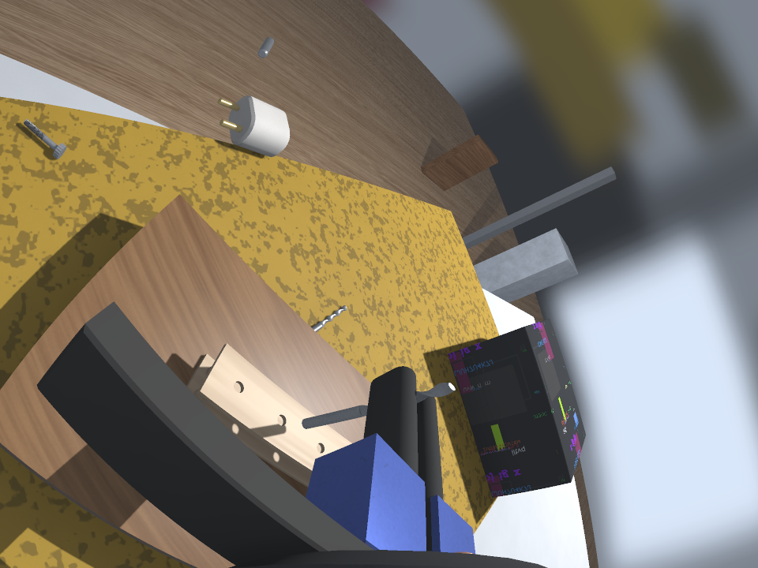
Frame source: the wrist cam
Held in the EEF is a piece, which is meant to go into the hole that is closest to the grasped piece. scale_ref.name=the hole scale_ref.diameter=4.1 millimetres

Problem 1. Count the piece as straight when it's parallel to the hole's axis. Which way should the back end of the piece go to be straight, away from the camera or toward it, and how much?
Toward the camera, 2 degrees.
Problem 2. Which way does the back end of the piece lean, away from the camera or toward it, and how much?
Away from the camera, 2 degrees.
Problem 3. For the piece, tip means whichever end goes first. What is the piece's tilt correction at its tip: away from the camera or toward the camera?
The tip needs 2° away from the camera.
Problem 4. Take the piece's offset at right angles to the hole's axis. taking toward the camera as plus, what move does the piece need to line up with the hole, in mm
+4.6 mm
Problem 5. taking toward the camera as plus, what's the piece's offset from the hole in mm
-4.6 mm
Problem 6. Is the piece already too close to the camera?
No
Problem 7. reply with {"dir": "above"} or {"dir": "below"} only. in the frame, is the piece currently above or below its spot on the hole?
{"dir": "below"}
